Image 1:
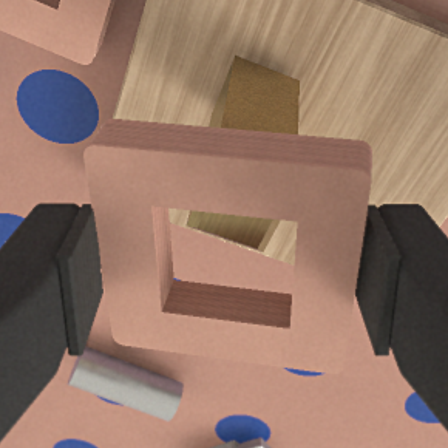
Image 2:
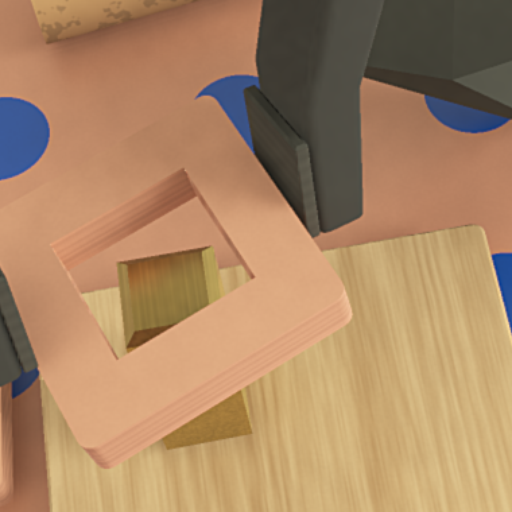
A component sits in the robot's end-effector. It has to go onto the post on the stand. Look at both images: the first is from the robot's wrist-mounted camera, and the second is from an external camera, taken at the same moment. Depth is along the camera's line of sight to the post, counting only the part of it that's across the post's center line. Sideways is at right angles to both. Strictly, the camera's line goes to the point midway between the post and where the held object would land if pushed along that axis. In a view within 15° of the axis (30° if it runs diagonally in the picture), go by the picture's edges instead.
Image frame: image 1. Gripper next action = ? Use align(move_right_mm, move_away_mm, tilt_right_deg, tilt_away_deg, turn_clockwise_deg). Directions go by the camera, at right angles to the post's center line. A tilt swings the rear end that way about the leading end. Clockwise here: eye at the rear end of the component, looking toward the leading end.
align(0.4, -1.9, 6, 1, 21)
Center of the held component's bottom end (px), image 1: [233, 238]
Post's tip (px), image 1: [238, 215]
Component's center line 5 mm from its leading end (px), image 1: [229, 254]
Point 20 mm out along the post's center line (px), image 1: [229, 284]
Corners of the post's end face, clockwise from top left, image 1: [218, 178], [282, 201], [257, 248], [197, 228]
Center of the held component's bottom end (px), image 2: [166, 287]
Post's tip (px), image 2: [168, 290]
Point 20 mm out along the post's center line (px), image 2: [150, 233]
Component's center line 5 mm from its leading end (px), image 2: [158, 273]
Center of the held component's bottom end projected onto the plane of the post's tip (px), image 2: [170, 300]
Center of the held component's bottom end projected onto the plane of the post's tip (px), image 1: [236, 222]
